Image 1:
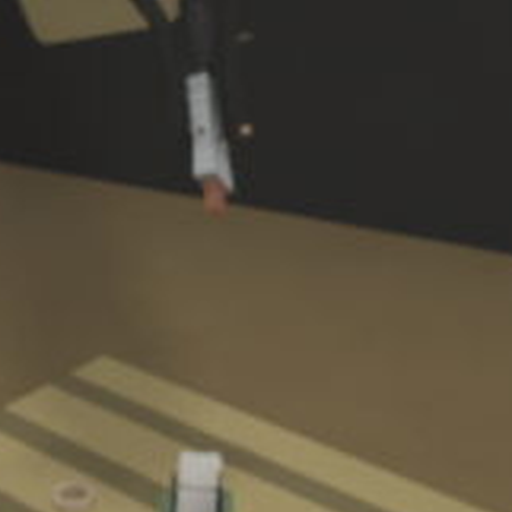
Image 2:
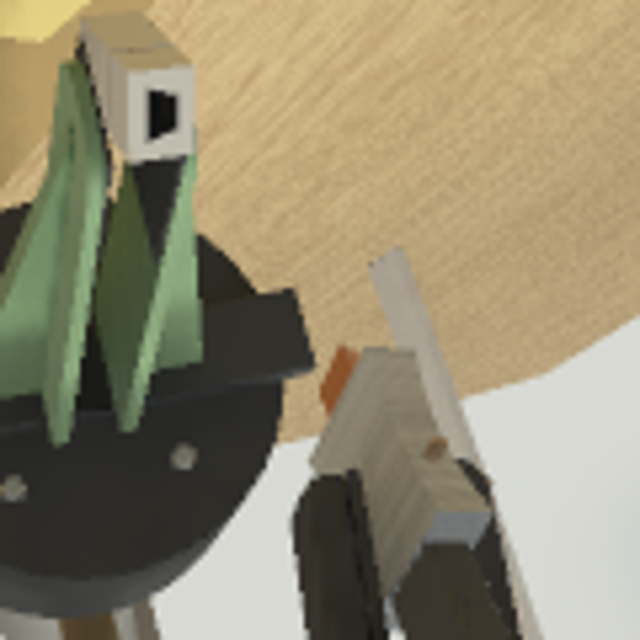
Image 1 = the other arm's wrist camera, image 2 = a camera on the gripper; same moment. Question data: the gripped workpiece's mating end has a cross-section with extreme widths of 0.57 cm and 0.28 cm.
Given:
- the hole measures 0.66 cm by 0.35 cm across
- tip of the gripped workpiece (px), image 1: (216, 212)
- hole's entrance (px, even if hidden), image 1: (202, 457)
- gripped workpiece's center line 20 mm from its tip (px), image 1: (209, 121)
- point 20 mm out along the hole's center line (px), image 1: (208, 369)
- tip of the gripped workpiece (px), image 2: (342, 365)
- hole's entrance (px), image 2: (162, 114)
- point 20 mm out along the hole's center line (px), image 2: (217, 177)
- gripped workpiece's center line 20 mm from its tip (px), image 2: (405, 514)
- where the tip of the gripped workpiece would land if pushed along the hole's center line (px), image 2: (160, 145)
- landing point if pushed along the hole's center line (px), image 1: (200, 454)

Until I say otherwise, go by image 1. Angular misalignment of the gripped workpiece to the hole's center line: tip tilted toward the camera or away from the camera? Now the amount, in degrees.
7° away

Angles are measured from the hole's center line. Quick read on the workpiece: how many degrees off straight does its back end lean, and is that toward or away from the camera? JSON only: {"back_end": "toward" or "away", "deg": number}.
{"back_end": "toward", "deg": 7}

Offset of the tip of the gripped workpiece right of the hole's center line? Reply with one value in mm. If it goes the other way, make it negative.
-0.5

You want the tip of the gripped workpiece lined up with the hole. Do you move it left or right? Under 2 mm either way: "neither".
neither

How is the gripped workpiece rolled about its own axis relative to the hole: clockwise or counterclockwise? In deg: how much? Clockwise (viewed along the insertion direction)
Hard to tell from this view: somewhere between 23° clockwise and 6° counterclockwise. I'd look again from closer, or from another side.

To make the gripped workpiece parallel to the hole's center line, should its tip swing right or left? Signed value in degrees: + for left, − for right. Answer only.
9

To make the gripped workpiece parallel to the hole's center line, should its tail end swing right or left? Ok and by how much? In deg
9° right

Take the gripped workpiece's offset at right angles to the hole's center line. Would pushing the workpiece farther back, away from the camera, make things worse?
No

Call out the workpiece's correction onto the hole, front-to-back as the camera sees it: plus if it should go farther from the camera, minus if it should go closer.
+4.1 mm
